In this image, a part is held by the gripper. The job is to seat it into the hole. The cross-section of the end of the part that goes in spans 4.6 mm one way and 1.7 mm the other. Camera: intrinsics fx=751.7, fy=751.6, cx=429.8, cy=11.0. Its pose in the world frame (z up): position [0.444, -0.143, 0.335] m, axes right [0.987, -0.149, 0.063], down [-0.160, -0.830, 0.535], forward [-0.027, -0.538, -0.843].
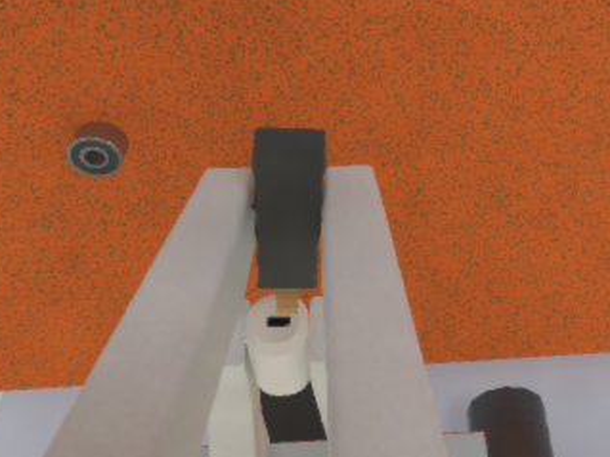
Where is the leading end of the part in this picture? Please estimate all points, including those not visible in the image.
(287, 310)
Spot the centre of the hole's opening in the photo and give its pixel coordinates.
(278, 321)
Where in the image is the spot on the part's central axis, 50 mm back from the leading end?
(289, 188)
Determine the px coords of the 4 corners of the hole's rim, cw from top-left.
(267, 317), (290, 316), (289, 326), (266, 327)
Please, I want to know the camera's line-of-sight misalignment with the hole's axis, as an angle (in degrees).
23.0°
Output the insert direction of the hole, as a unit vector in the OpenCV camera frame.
[-0.07, 0.70, 0.71]
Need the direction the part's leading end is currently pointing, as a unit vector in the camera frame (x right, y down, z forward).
[-0.14, 0.70, 0.70]
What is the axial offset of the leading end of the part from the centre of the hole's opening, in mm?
9 mm
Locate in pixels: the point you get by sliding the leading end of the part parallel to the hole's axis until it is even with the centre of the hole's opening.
(289, 327)
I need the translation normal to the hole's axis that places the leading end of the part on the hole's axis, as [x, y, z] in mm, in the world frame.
[-2.5, 0.8, -1.3]
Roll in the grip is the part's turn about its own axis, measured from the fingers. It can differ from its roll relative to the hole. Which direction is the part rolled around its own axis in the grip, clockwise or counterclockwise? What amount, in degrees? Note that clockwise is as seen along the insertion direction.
0.0°
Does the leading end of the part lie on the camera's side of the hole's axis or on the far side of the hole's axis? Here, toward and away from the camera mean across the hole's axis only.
Camera's side
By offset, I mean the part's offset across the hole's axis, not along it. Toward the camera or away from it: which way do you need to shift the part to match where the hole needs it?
Away
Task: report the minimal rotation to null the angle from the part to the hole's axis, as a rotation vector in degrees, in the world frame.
[0, -1, 4]
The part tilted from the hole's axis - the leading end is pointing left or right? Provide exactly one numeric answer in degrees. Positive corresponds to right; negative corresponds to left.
-3.8
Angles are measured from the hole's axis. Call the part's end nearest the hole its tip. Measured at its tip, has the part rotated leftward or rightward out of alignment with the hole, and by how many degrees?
Leftward, 3.8°
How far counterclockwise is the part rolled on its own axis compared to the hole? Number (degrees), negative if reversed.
0.0
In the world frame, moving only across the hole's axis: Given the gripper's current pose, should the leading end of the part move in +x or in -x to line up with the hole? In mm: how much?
-x, 2 mm
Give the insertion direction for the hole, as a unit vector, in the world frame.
[-0.20, -0.95, -0.23]
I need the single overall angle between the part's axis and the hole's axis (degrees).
3.9°
